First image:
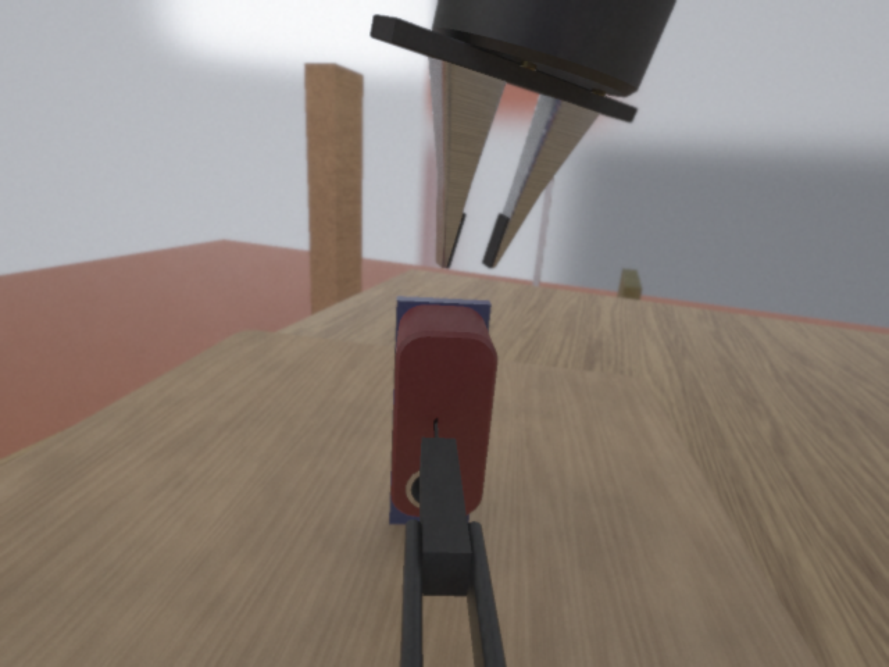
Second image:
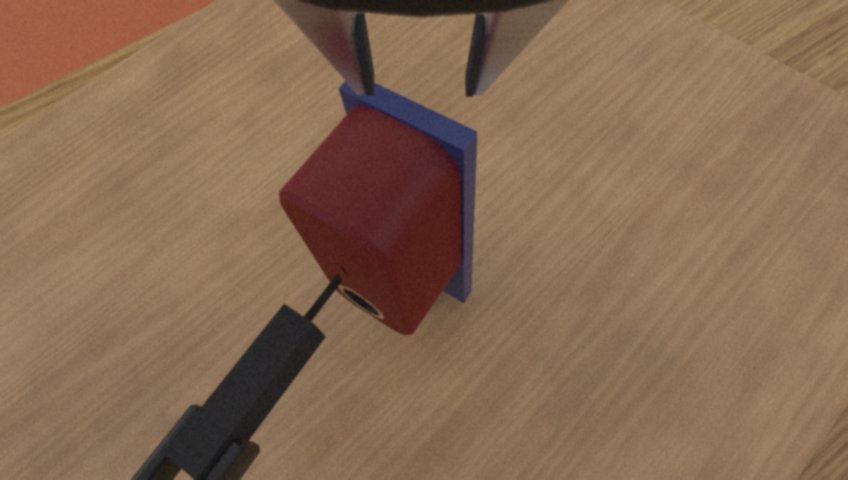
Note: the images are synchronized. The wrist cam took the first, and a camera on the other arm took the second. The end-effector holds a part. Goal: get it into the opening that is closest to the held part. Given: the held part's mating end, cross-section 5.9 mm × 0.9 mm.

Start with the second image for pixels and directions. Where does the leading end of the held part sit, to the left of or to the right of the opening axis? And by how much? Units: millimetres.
0.0 mm
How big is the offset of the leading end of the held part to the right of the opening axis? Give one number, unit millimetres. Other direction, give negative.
0.0
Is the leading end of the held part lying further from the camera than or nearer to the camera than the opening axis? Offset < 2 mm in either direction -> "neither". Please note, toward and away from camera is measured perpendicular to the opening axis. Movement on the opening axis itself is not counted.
neither
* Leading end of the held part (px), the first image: [435, 428]
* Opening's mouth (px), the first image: [435, 425]
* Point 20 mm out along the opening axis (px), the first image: [437, 457]
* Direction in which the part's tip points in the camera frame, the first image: [-0.02, -0.32, 0.95]
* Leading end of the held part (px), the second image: [339, 276]
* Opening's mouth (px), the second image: [344, 270]
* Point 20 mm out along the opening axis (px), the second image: [302, 324]
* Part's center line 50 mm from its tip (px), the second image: [227, 421]
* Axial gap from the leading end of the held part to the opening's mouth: 2.4 mm
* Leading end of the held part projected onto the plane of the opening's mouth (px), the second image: [344, 270]
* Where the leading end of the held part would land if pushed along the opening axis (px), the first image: [435, 425]
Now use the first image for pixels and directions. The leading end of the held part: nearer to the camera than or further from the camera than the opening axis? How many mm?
0.0 mm
